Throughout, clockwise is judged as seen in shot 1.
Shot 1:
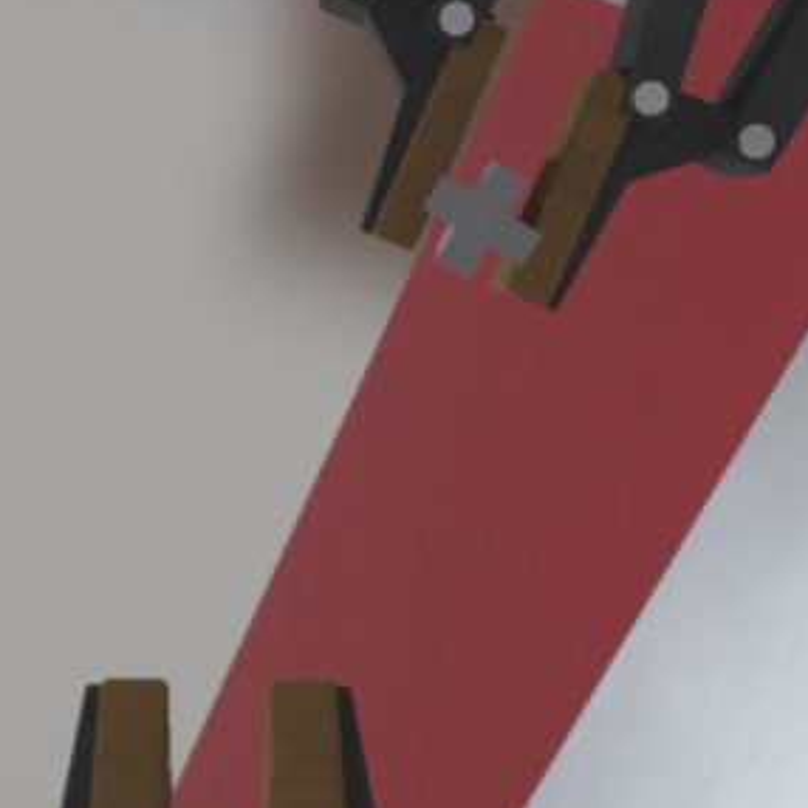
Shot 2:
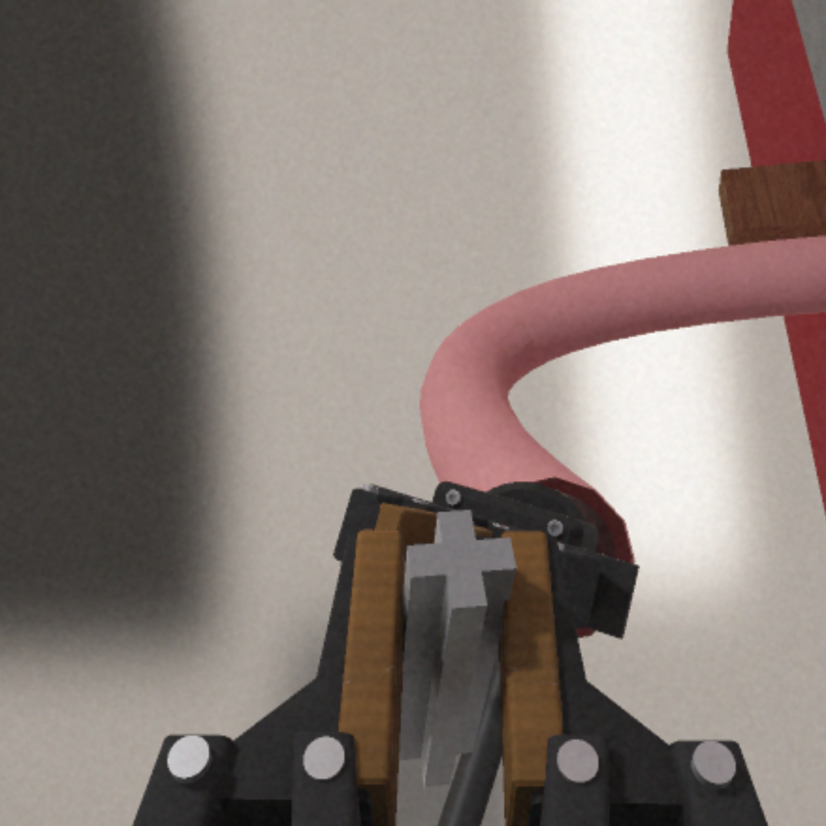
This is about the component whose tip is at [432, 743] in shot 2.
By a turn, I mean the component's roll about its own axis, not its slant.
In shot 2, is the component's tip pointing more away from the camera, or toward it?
Away

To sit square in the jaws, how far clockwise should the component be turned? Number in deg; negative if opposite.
-8.1
